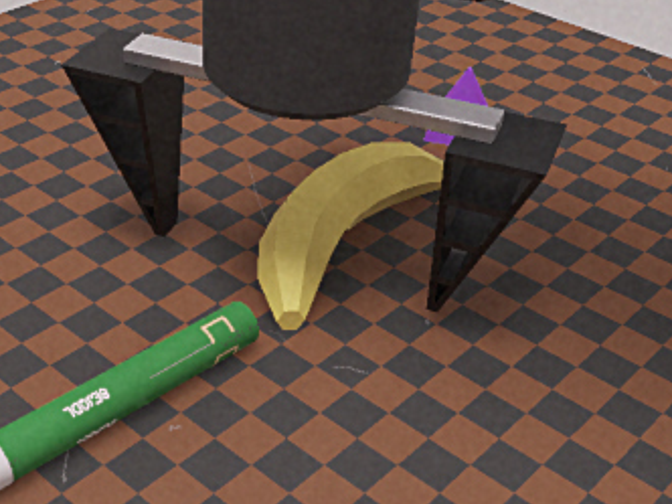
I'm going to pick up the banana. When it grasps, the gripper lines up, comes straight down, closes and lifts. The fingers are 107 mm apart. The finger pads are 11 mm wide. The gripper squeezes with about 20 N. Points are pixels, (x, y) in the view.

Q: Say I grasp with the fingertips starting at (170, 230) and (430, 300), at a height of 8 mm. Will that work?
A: Yes
